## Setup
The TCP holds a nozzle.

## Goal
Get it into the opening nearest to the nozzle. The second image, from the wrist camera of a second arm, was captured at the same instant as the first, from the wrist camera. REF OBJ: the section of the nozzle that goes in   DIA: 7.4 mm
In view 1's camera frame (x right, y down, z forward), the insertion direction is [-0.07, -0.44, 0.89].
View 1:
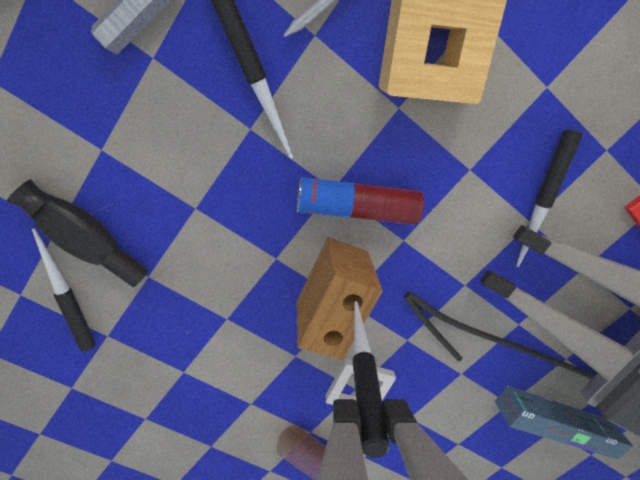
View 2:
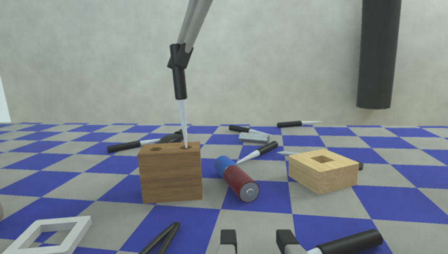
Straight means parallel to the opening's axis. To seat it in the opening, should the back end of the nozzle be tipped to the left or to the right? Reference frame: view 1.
right

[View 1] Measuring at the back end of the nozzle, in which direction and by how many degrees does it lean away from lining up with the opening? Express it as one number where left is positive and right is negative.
+4°
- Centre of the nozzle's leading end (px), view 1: (356, 302)
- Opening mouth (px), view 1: (352, 302)
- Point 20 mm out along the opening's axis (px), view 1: (358, 327)
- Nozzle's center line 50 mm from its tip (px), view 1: (365, 377)
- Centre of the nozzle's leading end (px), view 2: (186, 147)
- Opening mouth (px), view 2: (185, 147)
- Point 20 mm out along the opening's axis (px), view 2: (183, 123)
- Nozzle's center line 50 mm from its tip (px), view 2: (180, 86)
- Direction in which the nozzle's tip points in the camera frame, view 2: [0.07, 0.98, 0.19]
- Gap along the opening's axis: 0.2 mm
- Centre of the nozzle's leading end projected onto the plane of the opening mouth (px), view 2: (186, 147)
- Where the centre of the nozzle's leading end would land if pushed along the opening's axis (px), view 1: (355, 302)

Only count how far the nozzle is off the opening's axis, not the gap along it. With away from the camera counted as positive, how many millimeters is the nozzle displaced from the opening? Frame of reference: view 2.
-1.6 mm

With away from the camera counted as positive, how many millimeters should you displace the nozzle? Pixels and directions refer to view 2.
1.6 mm
